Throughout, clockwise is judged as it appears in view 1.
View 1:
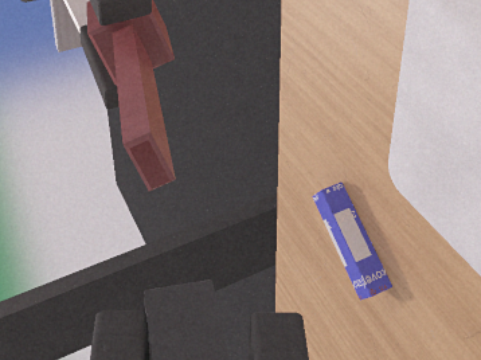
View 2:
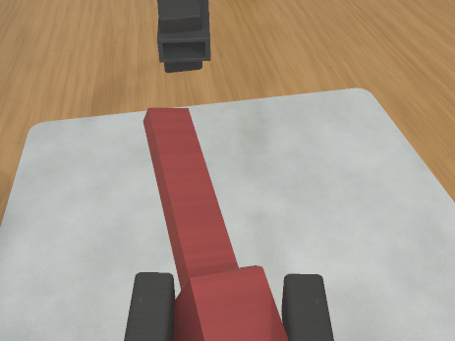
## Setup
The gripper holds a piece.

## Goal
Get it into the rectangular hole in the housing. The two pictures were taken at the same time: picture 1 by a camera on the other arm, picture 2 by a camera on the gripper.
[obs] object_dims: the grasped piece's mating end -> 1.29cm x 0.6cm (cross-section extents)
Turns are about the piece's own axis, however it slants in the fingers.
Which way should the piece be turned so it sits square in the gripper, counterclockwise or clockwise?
Clockwise
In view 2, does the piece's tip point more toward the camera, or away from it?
Away
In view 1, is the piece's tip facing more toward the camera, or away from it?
Toward
